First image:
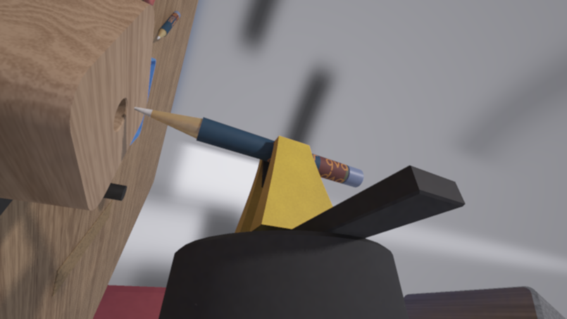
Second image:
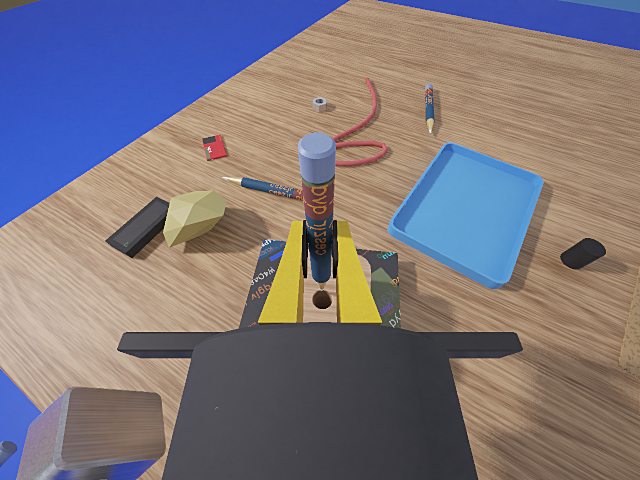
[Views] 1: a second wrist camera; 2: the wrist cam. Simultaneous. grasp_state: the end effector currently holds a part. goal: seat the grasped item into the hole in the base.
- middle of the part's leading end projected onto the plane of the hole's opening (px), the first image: [125, 105]
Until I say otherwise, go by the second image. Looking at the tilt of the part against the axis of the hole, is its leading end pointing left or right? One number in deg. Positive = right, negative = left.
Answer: 1
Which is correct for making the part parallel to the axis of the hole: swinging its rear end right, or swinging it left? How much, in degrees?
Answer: 1° right
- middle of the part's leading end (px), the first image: [134, 108]
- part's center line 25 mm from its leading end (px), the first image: [197, 127]
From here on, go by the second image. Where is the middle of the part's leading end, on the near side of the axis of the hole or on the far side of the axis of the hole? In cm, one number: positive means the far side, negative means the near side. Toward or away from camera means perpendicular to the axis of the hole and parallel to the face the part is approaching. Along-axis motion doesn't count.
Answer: 0.49
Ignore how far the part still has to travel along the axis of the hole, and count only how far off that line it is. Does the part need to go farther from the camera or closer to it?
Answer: Closer to the camera, by 4.9 mm.
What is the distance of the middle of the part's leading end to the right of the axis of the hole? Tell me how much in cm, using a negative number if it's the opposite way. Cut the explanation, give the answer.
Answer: -0.05
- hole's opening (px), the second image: [322, 299]
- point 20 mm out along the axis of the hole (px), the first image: [175, 130]
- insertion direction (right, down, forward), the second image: [0.00, 0.55, 0.84]
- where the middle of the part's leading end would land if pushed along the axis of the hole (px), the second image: [321, 292]
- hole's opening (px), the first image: [121, 115]
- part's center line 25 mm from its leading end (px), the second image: [321, 274]
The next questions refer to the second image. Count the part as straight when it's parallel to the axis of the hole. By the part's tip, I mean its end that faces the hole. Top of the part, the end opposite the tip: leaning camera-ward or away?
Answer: Camera-ward
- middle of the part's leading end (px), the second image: [321, 290]
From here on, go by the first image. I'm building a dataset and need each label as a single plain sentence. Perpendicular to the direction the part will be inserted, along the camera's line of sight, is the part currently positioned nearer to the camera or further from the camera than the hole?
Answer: It is positioned further from the camera.
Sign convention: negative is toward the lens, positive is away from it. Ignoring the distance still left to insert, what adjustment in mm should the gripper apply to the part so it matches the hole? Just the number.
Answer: -2.6
